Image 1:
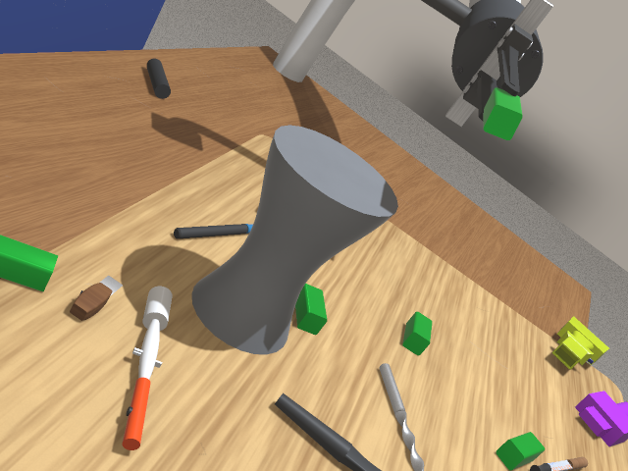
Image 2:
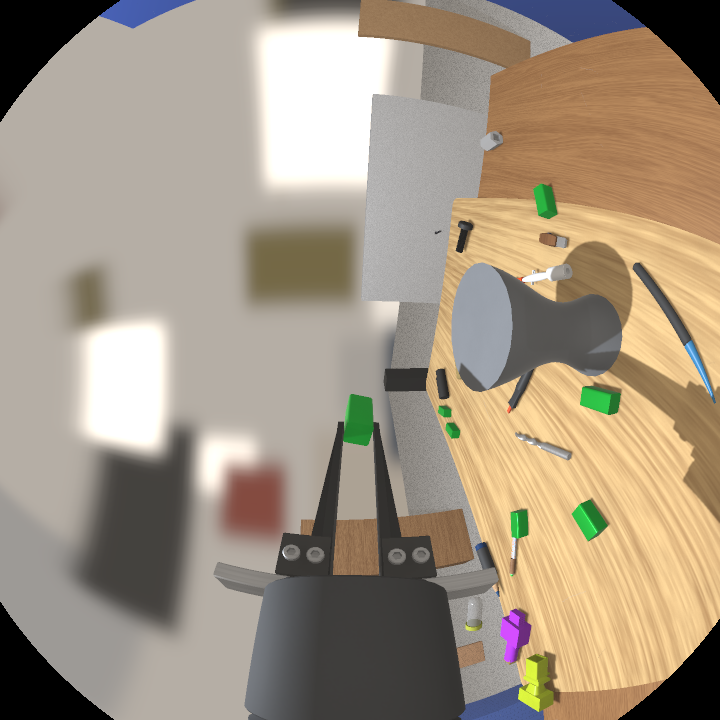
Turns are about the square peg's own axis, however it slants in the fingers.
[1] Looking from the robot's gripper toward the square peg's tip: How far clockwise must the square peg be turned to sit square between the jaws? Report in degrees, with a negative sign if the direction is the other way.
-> -12

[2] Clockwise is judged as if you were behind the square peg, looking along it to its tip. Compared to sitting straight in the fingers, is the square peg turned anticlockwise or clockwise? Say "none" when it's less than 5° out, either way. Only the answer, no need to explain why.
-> clockwise
